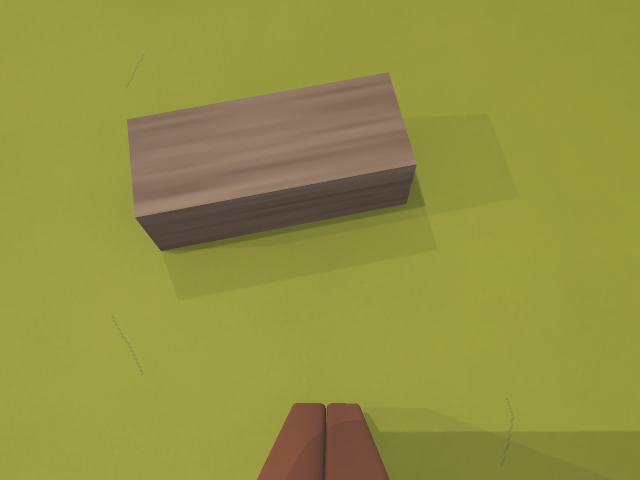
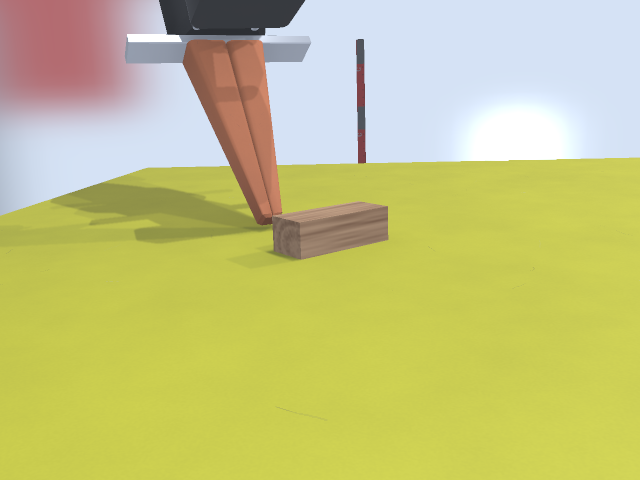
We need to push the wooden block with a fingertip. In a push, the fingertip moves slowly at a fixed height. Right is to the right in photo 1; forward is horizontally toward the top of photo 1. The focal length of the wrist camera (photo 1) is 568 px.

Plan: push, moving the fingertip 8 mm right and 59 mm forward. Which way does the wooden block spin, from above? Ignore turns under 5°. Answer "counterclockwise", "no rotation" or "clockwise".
counterclockwise

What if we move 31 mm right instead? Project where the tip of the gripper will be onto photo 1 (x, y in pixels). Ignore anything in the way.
(508, 428)

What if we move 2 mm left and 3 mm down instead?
(313, 429)

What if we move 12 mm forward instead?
(326, 360)
